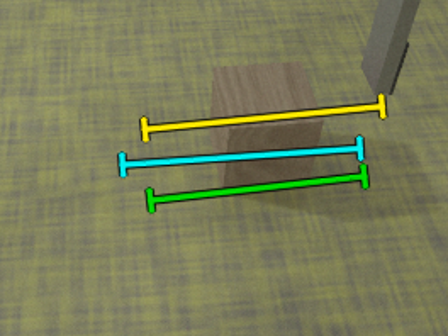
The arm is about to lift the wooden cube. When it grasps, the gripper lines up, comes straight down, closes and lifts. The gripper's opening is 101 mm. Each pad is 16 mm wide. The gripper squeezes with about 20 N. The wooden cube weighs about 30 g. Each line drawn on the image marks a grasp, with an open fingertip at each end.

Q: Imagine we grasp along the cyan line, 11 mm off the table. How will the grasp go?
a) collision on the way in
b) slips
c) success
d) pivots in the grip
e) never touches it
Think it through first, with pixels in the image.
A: Open fingertips: [122, 164] and [360, 148]
Way in: clear.
The fingers overlap it by 26 mm from their tips.
Width at the pads: 37 mm
Once gripped, the pads press on it head-on.
Weight: about 30 g
Center of mass: [261, 127], 9 mm horizontally from the middle of where it's gripped
The pads can hold that.
Answer: c
